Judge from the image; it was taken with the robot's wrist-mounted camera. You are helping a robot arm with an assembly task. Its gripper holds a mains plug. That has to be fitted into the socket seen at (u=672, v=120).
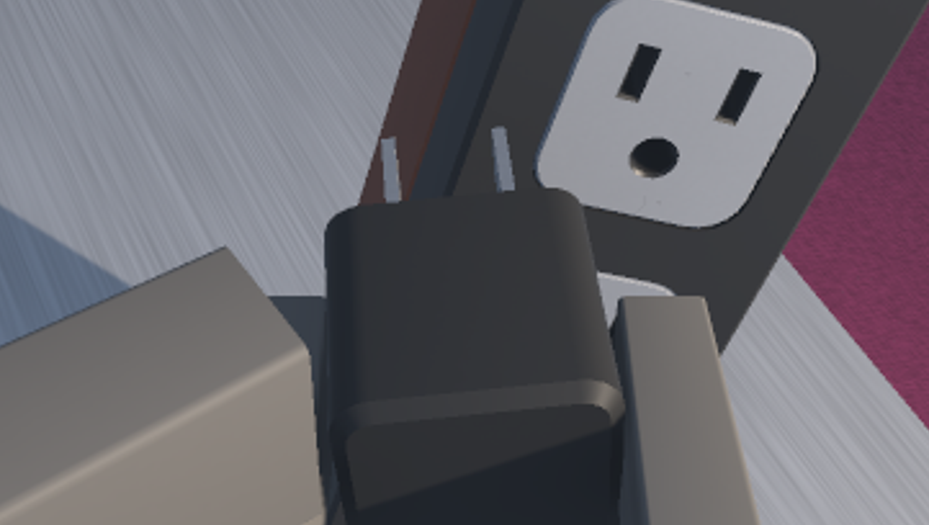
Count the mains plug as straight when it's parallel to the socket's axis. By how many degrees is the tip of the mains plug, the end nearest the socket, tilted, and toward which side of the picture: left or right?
2° to the left
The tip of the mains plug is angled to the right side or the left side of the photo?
It is angled to the left side.
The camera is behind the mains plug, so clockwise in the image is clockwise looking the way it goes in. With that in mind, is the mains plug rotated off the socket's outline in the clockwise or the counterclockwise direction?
It's rotated off in the counterclockwise direction.
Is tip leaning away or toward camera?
toward
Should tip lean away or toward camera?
away
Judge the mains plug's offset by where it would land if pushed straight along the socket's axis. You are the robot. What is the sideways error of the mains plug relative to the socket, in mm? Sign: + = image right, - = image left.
-28 mm
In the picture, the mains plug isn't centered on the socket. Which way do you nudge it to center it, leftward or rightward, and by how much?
Rightward, 28 mm
